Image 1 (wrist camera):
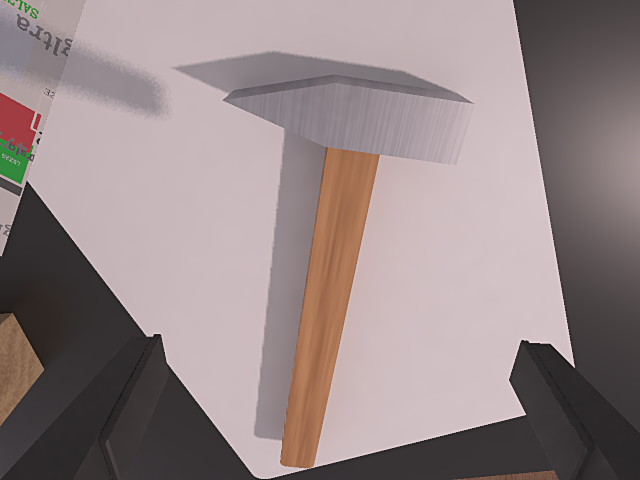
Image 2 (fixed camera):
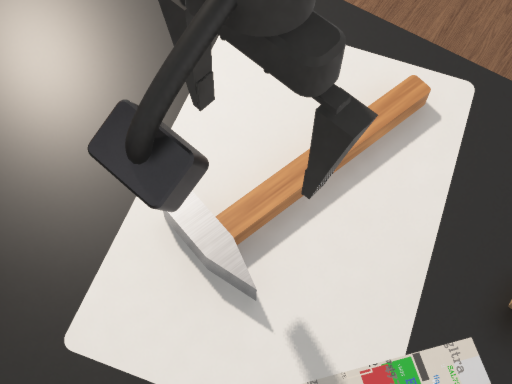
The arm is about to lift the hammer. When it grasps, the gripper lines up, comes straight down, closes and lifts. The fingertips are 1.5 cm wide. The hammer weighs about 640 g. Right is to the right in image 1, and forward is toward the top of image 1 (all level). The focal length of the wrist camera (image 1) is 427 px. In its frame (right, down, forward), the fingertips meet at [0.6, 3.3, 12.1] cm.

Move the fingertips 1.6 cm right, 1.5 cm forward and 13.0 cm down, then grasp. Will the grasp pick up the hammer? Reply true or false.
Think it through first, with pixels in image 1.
Open fingertips: [270, 162] and [455, 165]
Their height above the table: 0.4 cm
Way in: clear.
The fingers overlap it by 1.7 cm from their tips.
Width at the pads: 2.6 cm
Once gripped, the pads press on it head-on.
Weight: about 640 g
Center of mass: [359, 150], 1.1 cm horizontally from the middle of where it's gripped
The pads can hold that.
Answer: true

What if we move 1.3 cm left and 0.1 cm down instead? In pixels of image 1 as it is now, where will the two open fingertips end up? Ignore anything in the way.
[123, 351] and [468, 356]

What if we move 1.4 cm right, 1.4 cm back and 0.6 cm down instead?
[225, 373] and [543, 378]

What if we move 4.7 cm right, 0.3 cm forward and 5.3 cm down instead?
[328, 253] and [583, 258]

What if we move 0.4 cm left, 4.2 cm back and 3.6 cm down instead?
[202, 370] and [446, 375]
